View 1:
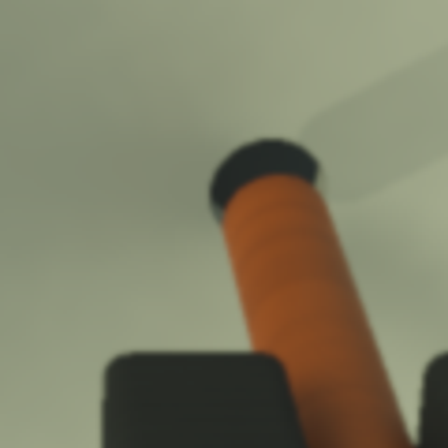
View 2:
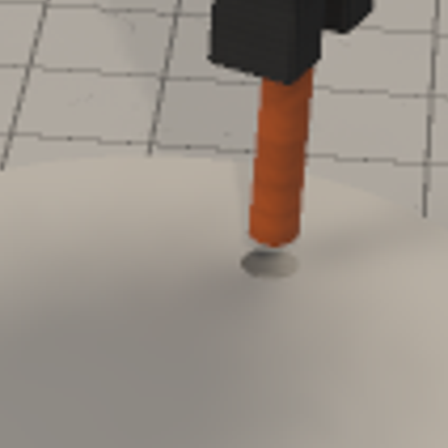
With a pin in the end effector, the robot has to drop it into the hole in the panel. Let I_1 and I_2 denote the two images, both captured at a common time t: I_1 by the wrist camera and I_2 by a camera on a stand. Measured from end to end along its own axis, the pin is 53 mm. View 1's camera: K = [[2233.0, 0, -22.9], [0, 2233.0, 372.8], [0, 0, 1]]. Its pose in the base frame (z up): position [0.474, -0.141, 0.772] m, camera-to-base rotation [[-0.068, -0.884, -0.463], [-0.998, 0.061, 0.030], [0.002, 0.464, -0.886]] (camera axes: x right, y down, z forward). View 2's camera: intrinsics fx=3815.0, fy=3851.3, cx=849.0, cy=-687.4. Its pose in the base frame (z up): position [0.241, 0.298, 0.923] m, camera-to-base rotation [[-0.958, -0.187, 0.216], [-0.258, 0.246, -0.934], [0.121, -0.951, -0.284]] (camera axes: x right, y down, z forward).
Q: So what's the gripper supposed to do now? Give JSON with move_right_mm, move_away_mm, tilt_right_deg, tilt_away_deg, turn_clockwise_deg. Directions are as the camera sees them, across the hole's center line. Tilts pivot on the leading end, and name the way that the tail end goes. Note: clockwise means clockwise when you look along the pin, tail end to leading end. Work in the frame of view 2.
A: {"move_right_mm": -0.1, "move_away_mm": 0.1, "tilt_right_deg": 0, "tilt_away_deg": 0, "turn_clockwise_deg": 0}
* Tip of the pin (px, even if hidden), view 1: [275, 221]
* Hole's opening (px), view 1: [268, 193]
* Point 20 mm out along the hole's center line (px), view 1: [306, 322]
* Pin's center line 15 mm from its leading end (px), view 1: [305, 320]
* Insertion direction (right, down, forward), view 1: [0.00, -0.46, 0.89]
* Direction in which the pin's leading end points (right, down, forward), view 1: [0.00, -0.46, 0.89]
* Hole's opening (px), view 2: [270, 263]
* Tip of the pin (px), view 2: [273, 236]
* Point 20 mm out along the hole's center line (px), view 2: [281, 138]
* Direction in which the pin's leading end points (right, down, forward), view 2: [-0.12, 0.95, 0.28]
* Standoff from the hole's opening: 5 mm
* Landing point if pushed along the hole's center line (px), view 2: [270, 264]
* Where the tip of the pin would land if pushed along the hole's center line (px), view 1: [267, 195]

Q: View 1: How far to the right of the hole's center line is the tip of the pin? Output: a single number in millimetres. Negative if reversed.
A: 0
